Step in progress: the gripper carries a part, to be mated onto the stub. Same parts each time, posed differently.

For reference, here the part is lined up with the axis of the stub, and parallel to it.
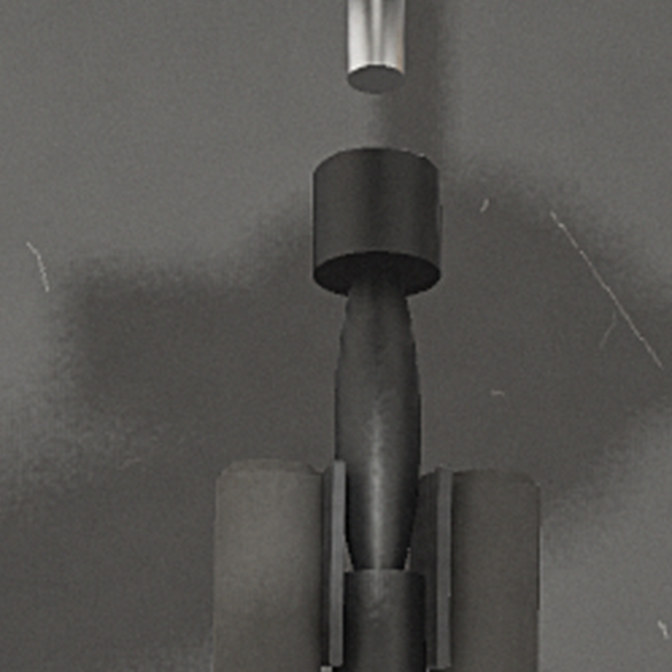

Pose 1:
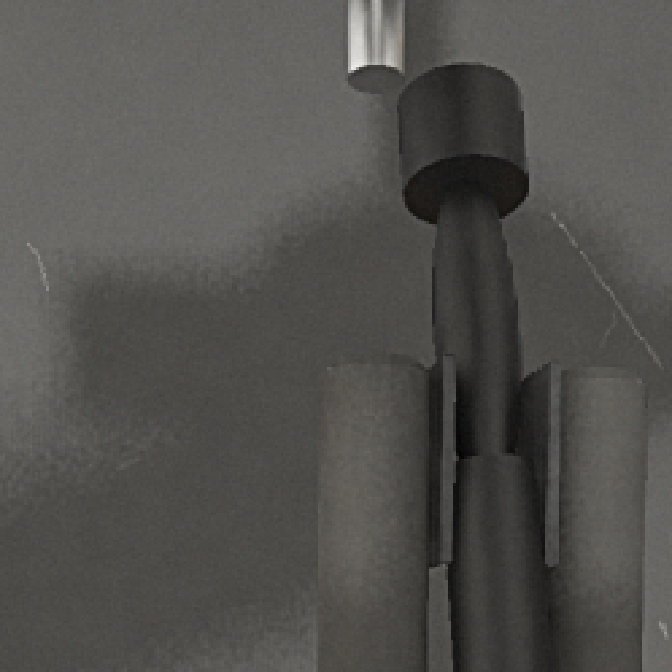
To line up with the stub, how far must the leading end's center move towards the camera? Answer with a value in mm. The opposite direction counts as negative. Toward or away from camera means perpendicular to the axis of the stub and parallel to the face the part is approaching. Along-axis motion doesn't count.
2.4
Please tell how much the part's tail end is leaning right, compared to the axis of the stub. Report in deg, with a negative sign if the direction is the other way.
3
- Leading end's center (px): (459, 102)
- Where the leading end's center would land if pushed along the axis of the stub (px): (458, 91)

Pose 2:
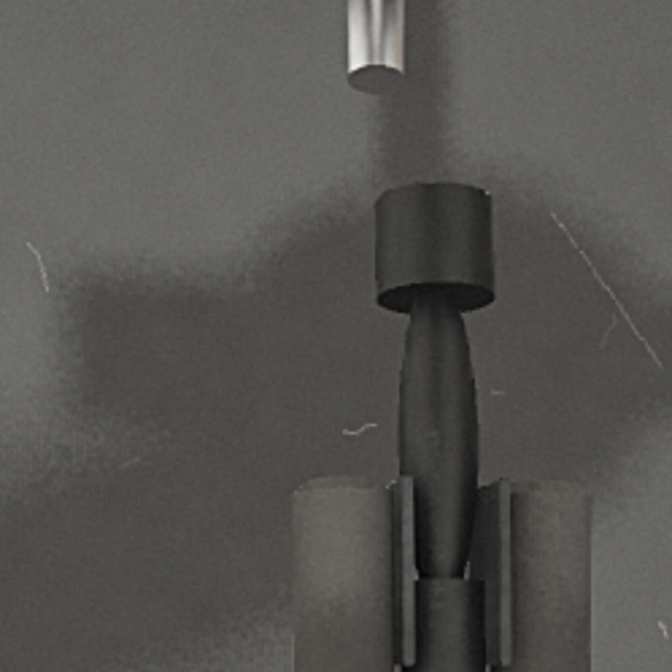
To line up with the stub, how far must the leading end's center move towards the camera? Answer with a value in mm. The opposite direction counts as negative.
9.0
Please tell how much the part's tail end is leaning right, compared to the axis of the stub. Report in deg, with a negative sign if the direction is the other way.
1
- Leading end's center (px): (433, 201)
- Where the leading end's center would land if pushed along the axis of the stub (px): (433, 125)

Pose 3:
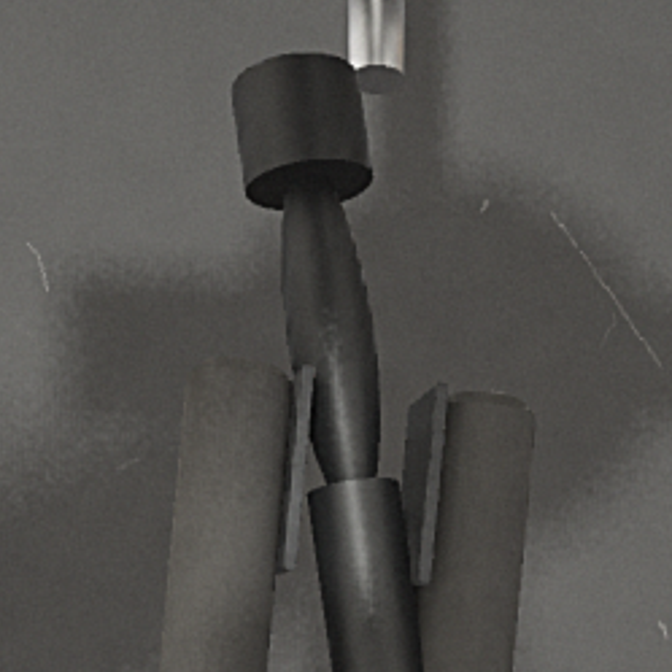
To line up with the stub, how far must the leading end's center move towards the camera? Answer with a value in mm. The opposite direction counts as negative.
-2.1
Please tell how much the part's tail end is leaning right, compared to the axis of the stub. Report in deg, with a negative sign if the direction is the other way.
8
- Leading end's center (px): (294, 82)
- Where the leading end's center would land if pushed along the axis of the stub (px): (294, 66)

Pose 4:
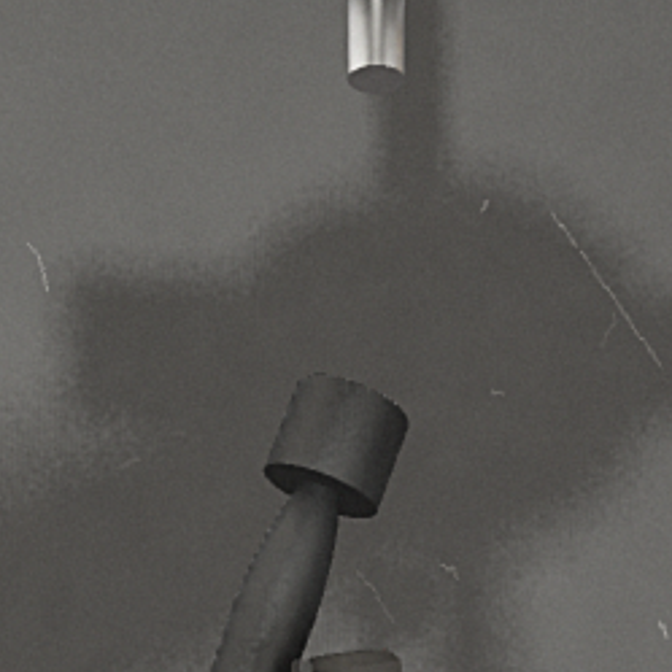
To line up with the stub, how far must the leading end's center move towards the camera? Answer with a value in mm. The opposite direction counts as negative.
10.4
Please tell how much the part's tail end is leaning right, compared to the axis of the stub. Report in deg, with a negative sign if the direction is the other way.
-20
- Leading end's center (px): (354, 403)
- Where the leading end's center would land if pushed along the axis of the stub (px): (353, 132)

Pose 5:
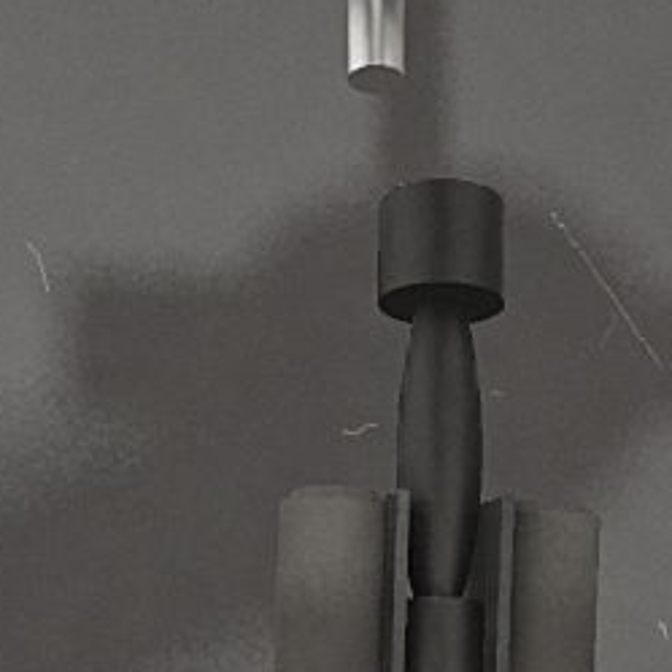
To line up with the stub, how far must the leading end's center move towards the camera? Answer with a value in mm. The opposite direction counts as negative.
1.5
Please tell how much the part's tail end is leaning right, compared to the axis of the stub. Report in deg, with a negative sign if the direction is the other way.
-1
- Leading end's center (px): (442, 204)
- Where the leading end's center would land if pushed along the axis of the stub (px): (441, 87)

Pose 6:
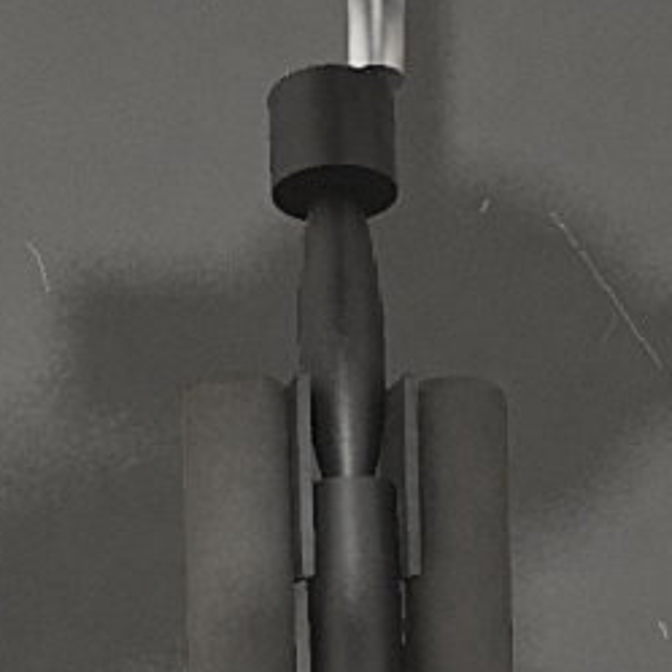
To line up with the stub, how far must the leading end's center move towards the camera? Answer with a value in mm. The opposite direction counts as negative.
0.9
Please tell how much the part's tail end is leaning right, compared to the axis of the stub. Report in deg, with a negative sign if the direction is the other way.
3
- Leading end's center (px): (330, 97)
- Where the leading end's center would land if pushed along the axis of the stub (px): (330, 83)

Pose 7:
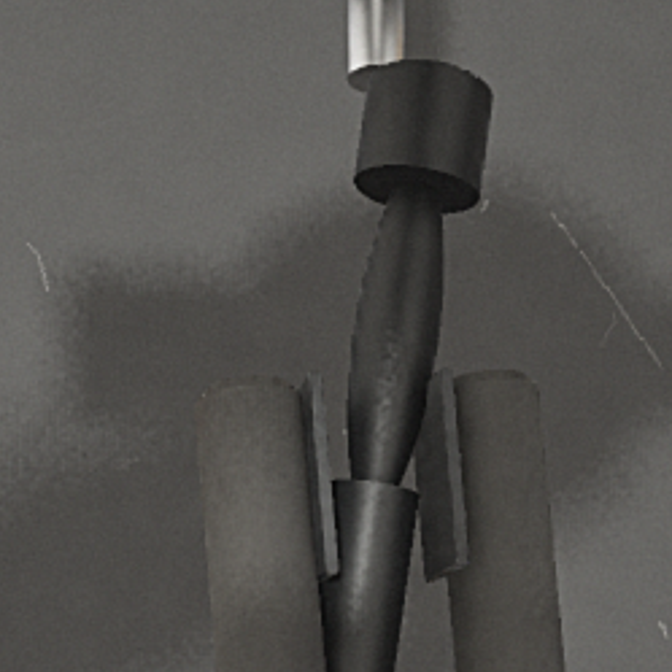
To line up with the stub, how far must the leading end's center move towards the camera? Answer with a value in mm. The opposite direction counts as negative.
-0.4
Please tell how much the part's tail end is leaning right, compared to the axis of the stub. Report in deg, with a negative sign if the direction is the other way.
-8
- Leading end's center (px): (431, 87)
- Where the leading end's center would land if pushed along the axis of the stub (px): (431, 76)
